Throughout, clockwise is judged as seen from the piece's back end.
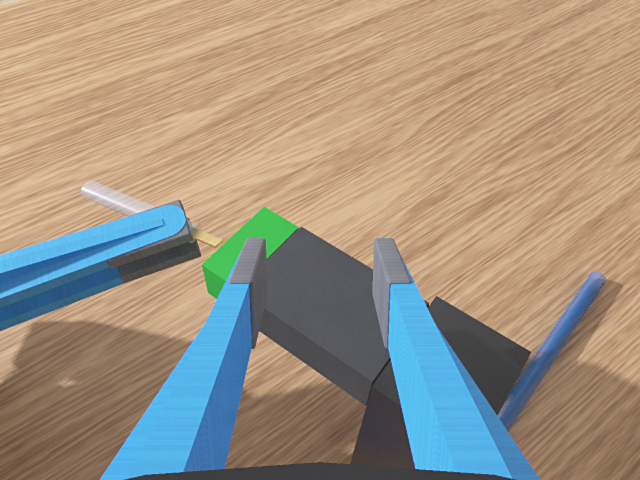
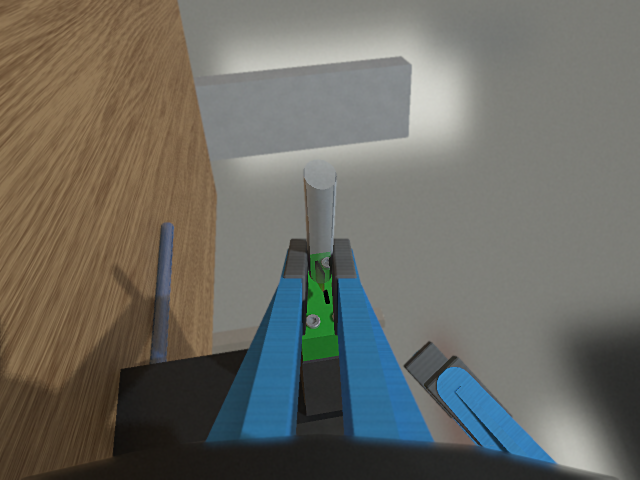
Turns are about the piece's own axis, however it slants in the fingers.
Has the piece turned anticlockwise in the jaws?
Yes
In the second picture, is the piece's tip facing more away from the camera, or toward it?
Away
